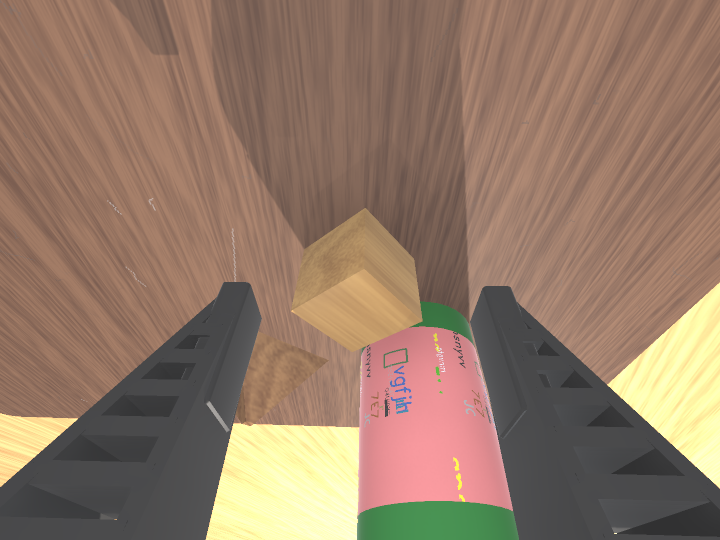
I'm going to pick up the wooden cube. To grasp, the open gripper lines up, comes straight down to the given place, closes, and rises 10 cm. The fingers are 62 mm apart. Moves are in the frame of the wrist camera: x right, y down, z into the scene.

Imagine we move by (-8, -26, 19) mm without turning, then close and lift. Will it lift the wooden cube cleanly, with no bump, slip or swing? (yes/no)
no

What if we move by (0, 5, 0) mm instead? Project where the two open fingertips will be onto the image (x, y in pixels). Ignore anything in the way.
(257, 318) and (475, 322)

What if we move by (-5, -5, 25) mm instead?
(264, 280) and (438, 282)

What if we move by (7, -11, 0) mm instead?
(280, 261) and (499, 264)

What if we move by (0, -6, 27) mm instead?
(279, 279) and (449, 281)

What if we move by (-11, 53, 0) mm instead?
(218, 487) and (435, 493)

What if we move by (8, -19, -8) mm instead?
(277, 232) and (517, 235)

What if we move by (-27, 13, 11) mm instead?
(182, 339) and (378, 342)
